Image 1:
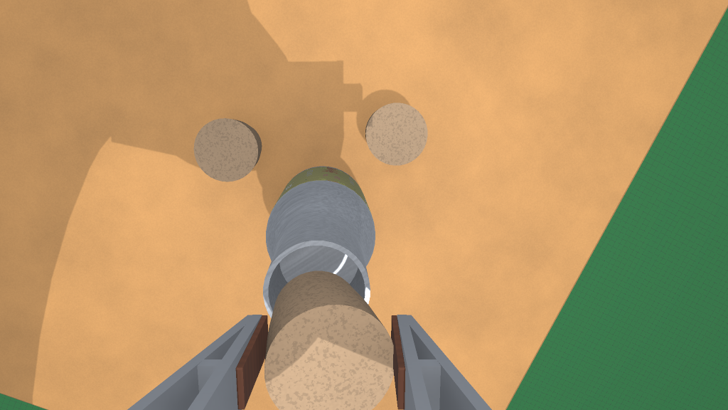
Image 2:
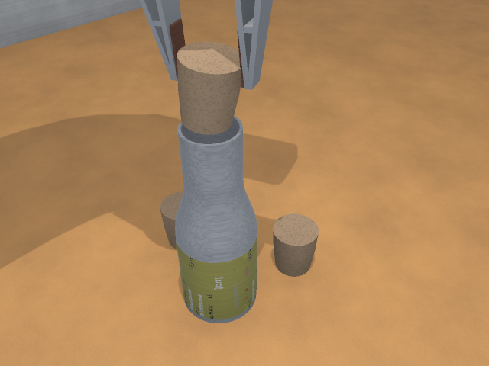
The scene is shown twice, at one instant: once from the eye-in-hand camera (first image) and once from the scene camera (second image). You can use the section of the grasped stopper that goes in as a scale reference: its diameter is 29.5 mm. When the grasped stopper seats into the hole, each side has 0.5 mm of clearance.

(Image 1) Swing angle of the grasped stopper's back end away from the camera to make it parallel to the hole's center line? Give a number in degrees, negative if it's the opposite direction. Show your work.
If it were straight, the grasped stopper would be seen about 23° from end-on
It's seen about 23° from end-on
Its back end leans 23 - 23 = 0°
=> 0
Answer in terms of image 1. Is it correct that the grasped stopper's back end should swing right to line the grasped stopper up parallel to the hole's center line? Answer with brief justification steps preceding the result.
Leading end at (316, 311)
30 mm back along its center line: (329, 358)
If it were straight, that would be at (313, 360)
The difference has a component of 15.8 px right
At about 4.1 px/mm, that's 15.8 / 4.1 = 3.9 mm
Its back end leans asin(3.9 / 30) = 7° that way, so its leading end points left
=> no
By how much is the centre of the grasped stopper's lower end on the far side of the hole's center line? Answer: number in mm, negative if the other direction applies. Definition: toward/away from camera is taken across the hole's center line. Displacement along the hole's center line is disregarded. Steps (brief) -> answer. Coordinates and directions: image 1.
Image 1: leading end at (316, 311), hole at (317, 292)
Image 2: leading end at (206, 119), hole at (210, 127)
Let g be the gap along the axis, d the offset away from image 1's camera, and s the offset to the right in image 1
s ≈ 0.3 mm
In image 1 it looks 5.7 mm out along the axis: 0.36 g + 0.93 d = 5.7
In image 2 it looks 4.0 mm out along the axis: 0.85 g - 0.45 d - 0.28 s = 4.0
Solving: g = 6.7 mm, d = 3.5 mm
=> 3.5
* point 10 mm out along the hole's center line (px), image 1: (316, 304)
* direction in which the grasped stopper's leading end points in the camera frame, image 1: [-0.20, -0.18, 0.96]
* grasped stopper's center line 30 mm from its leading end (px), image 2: (210, 65)
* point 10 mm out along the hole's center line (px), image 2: (209, 110)
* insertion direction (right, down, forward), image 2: [0.02, 0.78, 0.62]
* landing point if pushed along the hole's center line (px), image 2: (207, 130)
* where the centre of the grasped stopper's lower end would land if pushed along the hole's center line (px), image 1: (317, 302)
